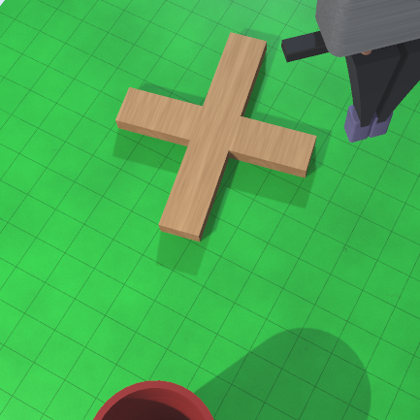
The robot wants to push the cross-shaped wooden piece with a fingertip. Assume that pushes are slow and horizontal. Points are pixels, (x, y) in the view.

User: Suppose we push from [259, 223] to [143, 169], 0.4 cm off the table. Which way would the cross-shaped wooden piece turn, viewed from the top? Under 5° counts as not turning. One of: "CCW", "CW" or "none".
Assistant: CW
